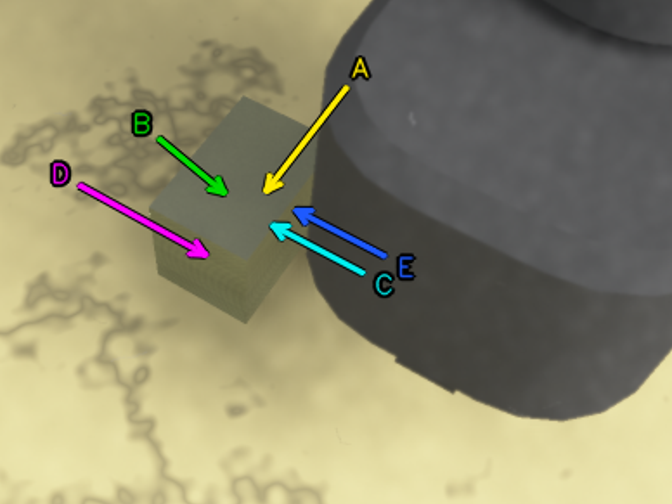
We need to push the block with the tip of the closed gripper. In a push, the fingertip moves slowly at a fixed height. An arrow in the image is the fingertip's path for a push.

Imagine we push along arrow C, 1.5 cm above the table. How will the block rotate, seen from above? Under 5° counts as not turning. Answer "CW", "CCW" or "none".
none
